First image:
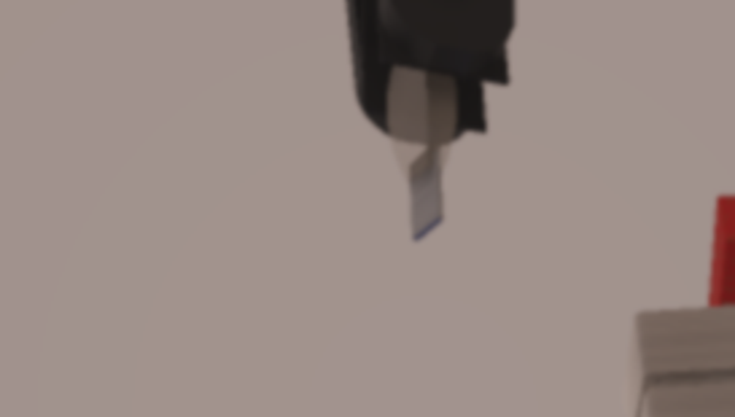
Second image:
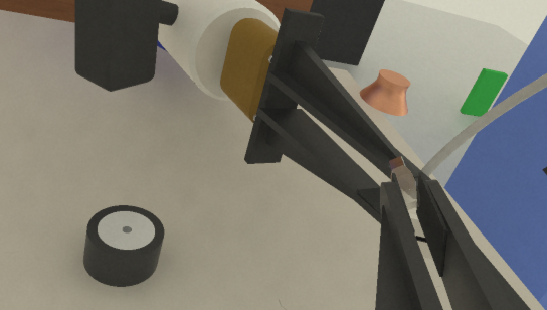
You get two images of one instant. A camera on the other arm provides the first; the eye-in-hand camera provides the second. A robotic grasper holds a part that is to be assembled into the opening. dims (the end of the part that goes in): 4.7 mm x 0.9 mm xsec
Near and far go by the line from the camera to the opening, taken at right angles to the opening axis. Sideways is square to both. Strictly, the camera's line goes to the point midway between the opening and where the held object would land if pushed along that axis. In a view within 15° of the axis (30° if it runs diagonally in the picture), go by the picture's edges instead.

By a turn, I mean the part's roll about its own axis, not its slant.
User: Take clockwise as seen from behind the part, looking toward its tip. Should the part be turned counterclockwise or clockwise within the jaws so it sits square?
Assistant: Clockwise
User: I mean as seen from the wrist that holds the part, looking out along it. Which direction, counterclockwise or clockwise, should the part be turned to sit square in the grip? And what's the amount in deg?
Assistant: 22 deg clockwise
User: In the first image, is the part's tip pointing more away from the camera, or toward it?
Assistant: Toward
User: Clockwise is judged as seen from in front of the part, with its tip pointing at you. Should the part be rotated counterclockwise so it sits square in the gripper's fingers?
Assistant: Yes
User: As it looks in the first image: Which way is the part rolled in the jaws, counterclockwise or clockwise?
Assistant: Clockwise
